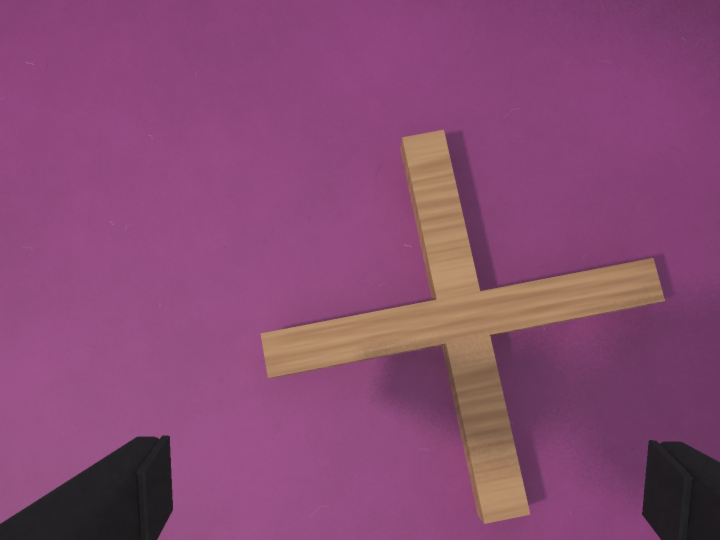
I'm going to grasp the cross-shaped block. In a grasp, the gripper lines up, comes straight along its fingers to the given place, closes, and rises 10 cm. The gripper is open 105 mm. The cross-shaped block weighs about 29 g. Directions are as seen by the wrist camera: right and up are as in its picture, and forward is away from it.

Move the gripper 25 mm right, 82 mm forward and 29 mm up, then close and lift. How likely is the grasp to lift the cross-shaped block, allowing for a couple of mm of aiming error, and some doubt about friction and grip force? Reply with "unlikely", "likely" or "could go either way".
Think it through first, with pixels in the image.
Open fingertips: (310, 317) and (616, 319)
Their height above the table: 10 mm
Way in: a finger hits the cross-shaped block at (308, 345).
Answer: unlikely
